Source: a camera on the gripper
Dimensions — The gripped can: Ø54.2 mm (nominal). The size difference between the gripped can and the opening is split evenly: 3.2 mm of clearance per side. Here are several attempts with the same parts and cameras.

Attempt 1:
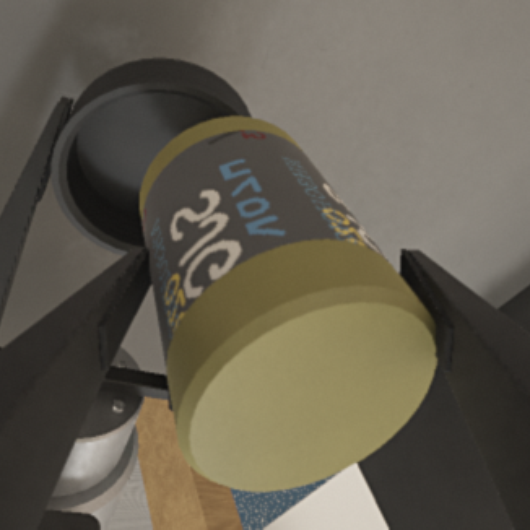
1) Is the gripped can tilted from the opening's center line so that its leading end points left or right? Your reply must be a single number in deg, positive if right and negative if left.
-9
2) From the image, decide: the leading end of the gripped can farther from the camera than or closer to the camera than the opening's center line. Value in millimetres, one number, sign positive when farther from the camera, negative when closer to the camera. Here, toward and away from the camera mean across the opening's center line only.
-1.6
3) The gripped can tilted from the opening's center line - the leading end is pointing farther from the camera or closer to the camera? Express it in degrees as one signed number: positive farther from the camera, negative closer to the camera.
1
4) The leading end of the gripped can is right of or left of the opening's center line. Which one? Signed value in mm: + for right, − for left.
20.9
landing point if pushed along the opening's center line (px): (224, 173)
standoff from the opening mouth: 11.4 mm

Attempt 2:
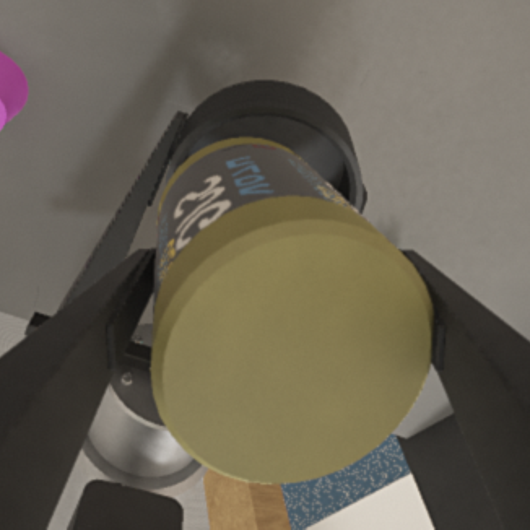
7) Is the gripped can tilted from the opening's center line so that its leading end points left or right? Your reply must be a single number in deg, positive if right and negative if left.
-11
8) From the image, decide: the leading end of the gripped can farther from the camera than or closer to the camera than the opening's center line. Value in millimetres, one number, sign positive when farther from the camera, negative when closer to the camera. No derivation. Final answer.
-0.6
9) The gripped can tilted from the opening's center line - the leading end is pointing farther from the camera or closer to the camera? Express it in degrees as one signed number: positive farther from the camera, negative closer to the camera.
17
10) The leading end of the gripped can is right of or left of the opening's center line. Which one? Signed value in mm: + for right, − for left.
-6.7
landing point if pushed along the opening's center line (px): (244, 193)
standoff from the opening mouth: 13.8 mm

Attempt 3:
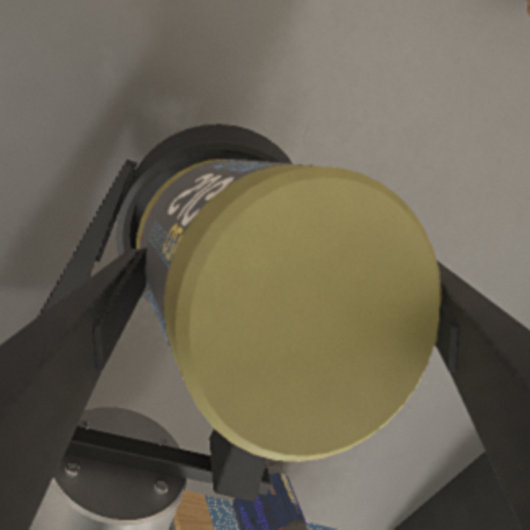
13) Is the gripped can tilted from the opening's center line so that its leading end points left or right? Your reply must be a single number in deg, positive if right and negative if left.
-13
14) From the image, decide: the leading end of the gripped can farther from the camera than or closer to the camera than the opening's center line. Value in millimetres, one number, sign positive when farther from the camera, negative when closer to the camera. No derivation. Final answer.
-3.9
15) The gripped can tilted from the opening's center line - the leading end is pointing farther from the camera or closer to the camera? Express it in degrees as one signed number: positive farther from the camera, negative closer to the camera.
17
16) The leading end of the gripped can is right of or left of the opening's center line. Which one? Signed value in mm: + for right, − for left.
0.8
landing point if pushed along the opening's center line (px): (220, 227)
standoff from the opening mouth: 10.6 mm

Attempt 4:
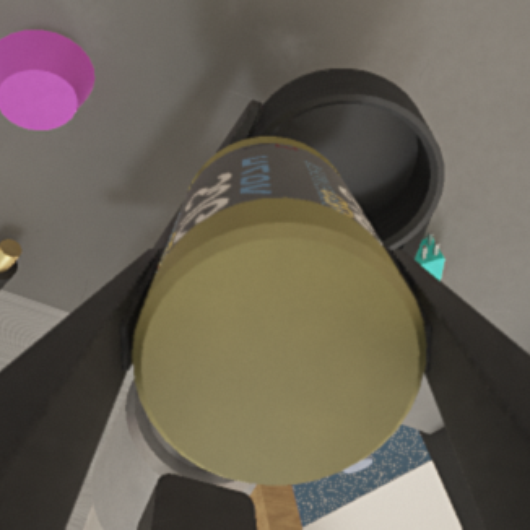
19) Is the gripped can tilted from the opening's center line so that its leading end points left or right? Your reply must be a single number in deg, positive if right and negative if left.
-4
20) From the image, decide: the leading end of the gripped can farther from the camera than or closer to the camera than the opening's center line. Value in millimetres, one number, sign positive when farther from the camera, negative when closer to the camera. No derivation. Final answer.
0.9
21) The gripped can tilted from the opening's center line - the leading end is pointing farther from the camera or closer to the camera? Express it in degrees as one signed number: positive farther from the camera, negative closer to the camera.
16
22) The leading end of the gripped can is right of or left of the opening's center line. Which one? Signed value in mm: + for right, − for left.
-26.0
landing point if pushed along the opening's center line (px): (268, 195)
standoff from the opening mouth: 12.3 mm

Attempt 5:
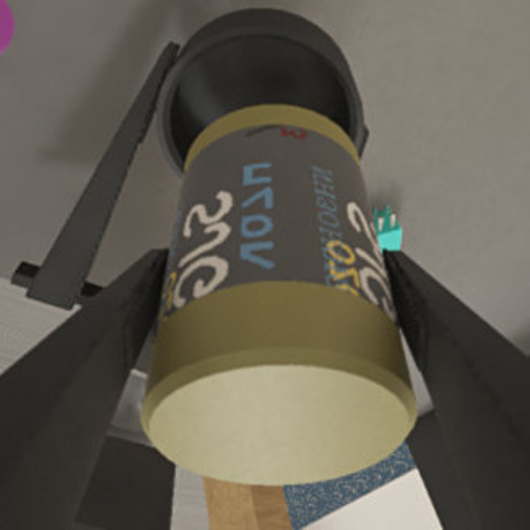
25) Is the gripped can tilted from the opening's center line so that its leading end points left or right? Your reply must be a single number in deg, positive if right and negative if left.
-2
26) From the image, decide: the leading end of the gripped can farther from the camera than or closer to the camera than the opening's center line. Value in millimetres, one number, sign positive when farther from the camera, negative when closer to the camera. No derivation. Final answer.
7.9
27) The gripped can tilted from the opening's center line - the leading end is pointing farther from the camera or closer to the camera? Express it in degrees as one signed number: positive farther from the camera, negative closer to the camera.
-9
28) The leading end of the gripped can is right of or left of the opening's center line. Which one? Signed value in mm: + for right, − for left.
4.6
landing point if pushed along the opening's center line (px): (272, 149)
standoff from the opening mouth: 15.0 mm

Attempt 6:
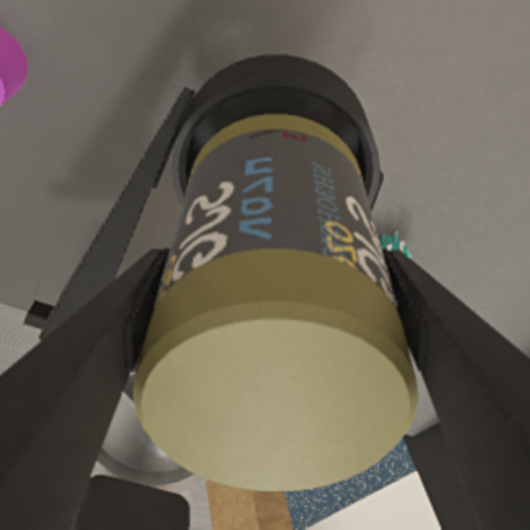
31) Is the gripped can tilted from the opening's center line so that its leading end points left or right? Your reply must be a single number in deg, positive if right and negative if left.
0
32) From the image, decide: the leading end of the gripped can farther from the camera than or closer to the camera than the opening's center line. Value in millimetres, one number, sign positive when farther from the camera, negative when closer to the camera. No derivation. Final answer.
0.0
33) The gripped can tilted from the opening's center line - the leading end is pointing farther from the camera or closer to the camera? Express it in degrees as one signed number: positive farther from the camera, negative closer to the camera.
0
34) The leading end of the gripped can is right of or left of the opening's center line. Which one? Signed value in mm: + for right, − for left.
0.0
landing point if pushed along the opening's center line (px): (275, 176)
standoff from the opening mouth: 7.1 mm

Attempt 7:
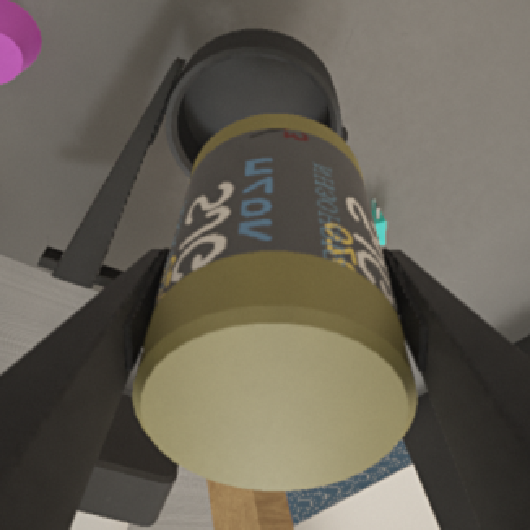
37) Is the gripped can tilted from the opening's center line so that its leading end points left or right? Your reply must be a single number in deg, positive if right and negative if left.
0
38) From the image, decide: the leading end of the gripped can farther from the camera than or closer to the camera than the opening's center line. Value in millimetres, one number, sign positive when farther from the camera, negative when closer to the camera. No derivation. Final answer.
-1.9
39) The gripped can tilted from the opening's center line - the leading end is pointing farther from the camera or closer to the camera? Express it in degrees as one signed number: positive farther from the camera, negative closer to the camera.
0
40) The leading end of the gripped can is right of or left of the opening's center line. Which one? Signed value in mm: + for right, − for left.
8.8
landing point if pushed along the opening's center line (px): (276, 128)
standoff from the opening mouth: 40.8 mm

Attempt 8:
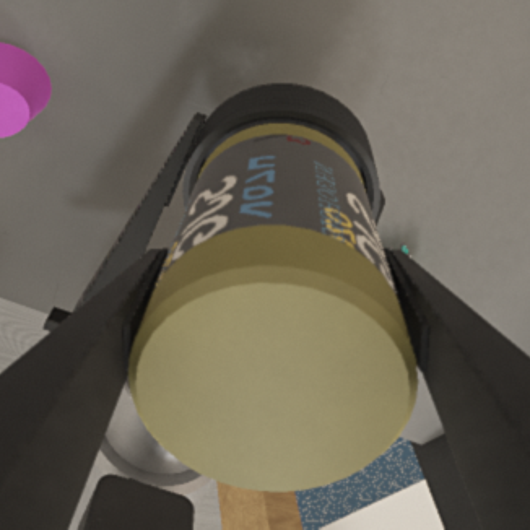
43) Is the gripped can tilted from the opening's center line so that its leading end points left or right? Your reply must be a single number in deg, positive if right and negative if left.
-1
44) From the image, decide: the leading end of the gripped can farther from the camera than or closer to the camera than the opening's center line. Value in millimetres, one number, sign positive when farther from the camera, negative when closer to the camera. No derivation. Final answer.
-7.6
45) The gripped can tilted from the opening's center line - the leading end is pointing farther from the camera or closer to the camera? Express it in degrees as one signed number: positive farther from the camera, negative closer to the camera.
7
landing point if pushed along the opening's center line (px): (281, 181)
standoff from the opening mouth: 11.5 mm
